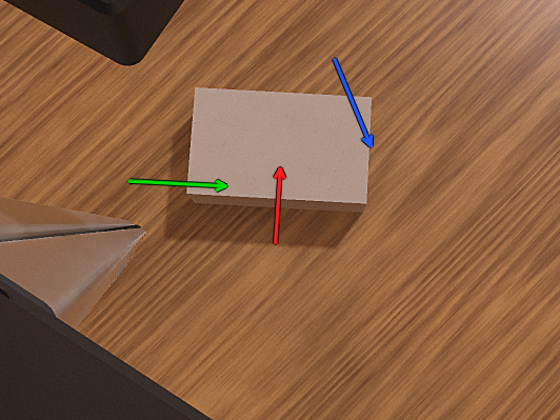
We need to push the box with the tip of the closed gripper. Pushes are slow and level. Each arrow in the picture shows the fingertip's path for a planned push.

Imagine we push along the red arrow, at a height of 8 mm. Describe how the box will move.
It slides along with almost no turn.
